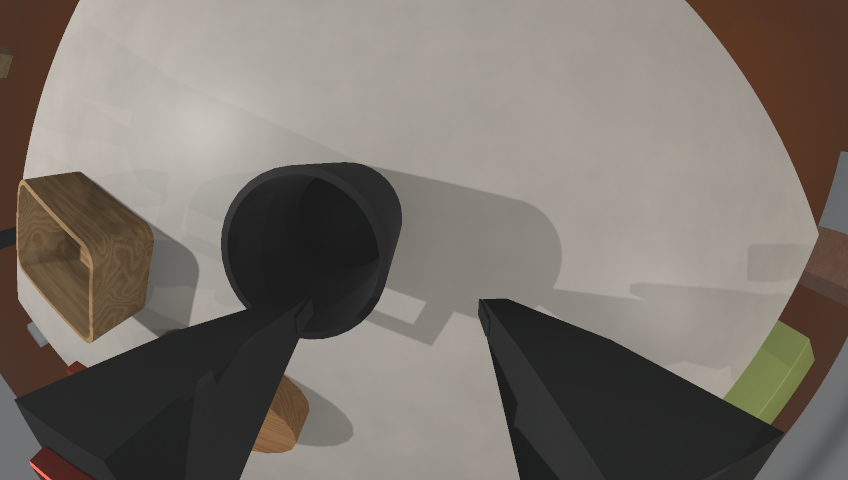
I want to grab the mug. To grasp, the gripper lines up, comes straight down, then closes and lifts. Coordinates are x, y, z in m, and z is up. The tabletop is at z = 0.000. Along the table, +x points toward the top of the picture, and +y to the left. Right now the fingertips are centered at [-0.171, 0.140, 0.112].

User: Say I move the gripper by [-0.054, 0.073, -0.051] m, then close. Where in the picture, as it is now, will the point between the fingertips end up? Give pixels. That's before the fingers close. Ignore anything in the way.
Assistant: [280, 349]

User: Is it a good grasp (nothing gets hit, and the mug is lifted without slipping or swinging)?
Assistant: No

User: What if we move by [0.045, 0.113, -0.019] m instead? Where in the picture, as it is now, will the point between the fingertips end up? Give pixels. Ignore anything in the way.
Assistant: [160, 187]

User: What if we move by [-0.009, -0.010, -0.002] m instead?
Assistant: [422, 328]

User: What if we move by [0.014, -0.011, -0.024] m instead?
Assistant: [424, 252]

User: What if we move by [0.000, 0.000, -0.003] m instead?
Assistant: [394, 304]

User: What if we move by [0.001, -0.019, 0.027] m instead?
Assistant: [455, 345]

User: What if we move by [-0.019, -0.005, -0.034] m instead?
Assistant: [411, 314]

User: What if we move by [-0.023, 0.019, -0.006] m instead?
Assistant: [350, 352]

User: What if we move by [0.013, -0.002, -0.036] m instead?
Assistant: [405, 247]
